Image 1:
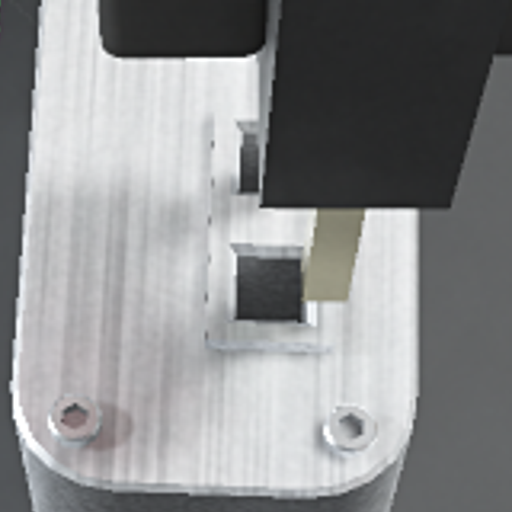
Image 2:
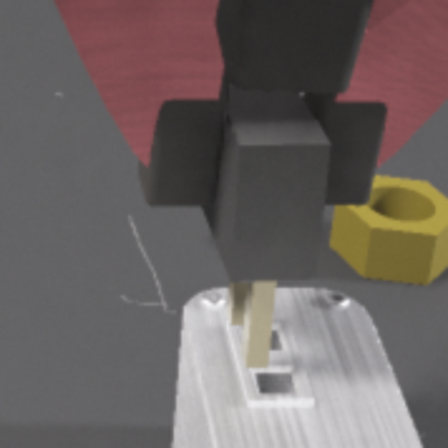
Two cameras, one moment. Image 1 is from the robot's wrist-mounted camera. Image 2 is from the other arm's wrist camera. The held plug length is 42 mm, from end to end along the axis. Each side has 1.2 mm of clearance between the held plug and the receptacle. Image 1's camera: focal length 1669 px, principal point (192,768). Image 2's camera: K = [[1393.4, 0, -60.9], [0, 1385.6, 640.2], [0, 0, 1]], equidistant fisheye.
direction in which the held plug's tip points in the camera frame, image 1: [-0.02, 0.27, 0.96]
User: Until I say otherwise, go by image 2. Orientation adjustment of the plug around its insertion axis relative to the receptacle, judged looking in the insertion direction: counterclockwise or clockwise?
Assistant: clockwise
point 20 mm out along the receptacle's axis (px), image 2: (282,253)
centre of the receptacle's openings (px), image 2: (269,357)
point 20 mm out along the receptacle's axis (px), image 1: (288,56)
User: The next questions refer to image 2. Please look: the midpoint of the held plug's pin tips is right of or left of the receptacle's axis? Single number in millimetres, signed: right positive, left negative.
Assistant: -4
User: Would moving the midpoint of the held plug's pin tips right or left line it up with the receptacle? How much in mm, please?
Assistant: right, 4 mm
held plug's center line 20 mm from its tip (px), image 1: (350,48)
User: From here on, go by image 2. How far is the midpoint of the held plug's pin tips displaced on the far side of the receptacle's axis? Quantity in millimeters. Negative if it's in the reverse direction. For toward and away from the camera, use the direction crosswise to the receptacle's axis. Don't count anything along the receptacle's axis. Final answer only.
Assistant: 0
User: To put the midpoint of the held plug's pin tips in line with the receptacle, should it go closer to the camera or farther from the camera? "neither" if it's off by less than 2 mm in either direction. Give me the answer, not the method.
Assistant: neither
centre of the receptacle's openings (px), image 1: (274,220)
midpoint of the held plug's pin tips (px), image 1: (322,217)
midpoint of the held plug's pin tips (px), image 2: (246,339)
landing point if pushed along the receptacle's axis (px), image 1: (319,236)
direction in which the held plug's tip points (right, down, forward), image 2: [0.07, 0.68, 0.73]
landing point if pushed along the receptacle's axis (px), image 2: (245,353)
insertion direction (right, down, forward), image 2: [0.05, 0.68, 0.73]
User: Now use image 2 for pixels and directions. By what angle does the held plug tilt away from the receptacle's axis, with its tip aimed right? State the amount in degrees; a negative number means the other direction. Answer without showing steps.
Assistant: 1
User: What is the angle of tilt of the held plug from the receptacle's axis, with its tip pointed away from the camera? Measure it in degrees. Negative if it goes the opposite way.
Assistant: 0
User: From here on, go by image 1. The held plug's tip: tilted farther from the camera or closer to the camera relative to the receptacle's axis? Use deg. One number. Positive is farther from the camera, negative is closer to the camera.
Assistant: 0
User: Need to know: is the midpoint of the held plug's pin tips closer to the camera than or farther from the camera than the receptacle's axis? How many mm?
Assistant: closer, 1 mm
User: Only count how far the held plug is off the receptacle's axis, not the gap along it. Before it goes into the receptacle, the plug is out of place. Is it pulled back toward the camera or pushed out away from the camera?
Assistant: Pulled back
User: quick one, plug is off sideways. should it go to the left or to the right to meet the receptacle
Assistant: to the left
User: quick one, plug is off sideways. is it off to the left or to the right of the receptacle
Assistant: to the right
